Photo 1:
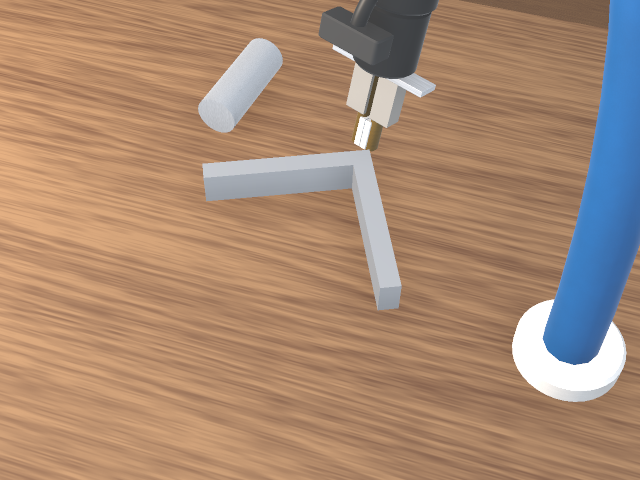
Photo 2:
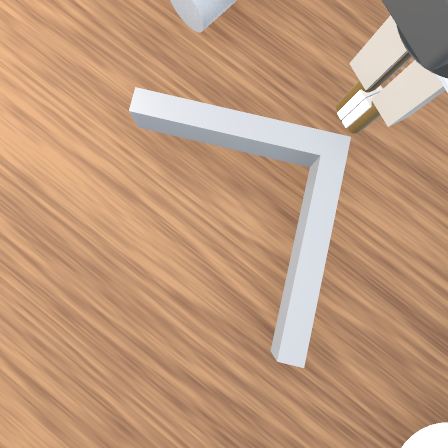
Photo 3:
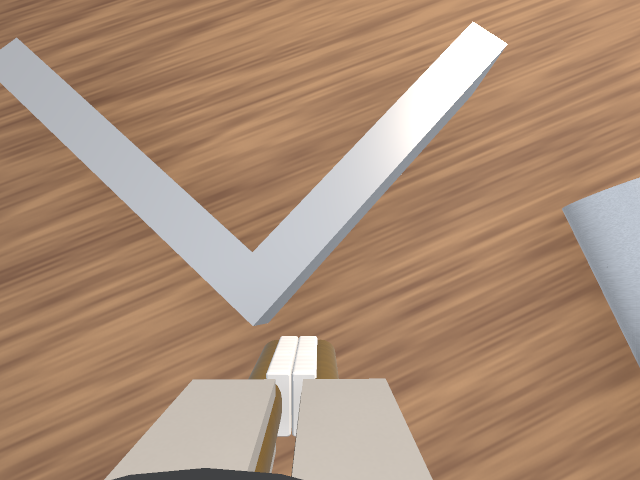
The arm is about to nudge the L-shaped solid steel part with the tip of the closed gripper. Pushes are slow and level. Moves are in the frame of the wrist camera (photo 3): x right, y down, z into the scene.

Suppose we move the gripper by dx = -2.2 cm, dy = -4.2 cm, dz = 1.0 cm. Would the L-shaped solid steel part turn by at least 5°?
Yes

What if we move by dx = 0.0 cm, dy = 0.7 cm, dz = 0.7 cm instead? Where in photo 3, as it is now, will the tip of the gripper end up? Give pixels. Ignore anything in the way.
(300, 370)

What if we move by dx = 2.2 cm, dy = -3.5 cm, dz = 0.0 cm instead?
(358, 264)

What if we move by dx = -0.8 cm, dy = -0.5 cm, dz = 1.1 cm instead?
(280, 336)

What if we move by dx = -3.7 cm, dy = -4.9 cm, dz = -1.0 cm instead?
(187, 225)

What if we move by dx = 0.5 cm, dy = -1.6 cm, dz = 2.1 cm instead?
(312, 303)
